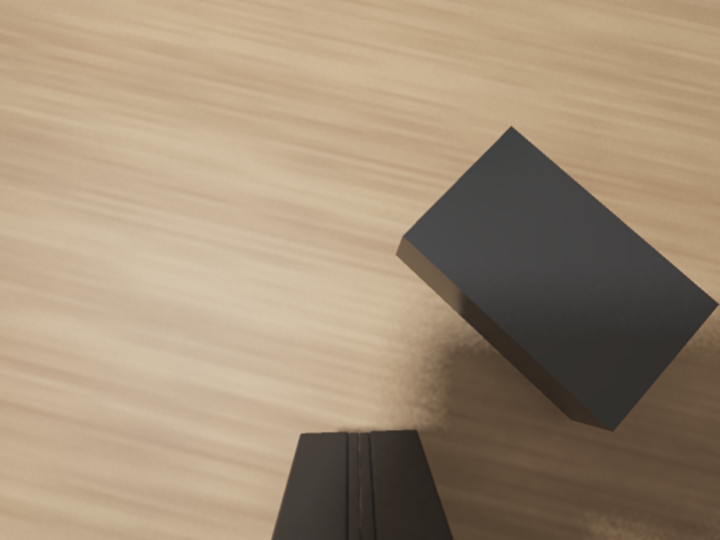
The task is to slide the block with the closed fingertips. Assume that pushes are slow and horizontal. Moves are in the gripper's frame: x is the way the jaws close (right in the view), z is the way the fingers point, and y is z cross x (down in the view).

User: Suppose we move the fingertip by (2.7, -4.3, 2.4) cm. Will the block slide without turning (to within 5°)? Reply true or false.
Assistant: false
